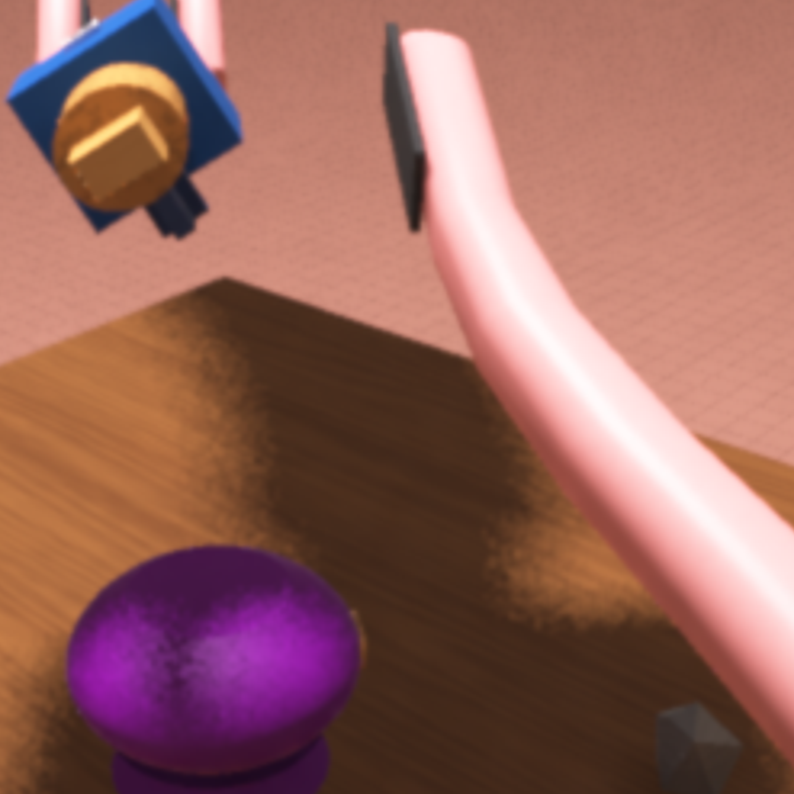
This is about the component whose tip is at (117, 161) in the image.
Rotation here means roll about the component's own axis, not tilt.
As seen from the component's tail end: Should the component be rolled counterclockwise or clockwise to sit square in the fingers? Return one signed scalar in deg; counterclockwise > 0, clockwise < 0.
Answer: 29
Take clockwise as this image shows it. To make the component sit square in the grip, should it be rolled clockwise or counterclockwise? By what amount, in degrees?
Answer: clockwise, 29°
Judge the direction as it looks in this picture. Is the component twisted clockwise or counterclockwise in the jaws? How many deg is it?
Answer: counterclockwise, 29°
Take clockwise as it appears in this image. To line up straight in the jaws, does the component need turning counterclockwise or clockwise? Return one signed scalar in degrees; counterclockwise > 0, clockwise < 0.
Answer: -29
